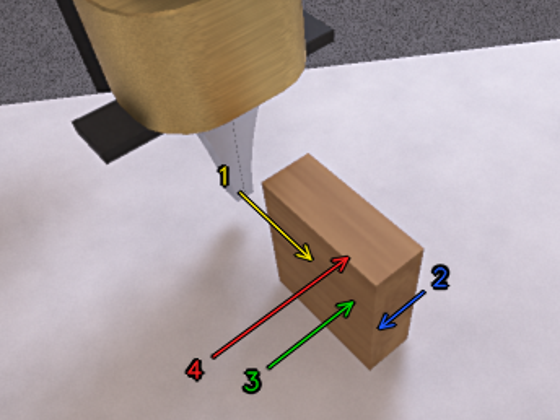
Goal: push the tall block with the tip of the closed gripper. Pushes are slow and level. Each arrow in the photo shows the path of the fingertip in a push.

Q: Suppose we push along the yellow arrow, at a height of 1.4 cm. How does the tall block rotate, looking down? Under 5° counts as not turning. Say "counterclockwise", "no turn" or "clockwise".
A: no turn
